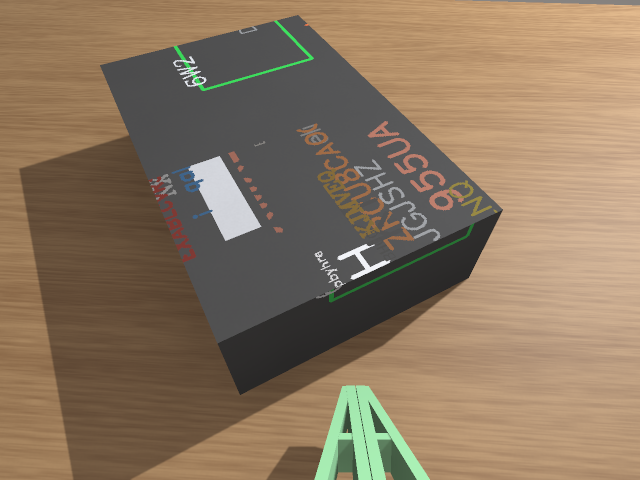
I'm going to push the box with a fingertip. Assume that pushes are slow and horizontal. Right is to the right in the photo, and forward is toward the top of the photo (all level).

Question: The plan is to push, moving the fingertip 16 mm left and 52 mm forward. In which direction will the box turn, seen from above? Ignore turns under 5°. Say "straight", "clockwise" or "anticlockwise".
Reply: straight

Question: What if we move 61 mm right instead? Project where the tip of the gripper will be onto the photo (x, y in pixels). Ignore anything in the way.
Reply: (576, 399)
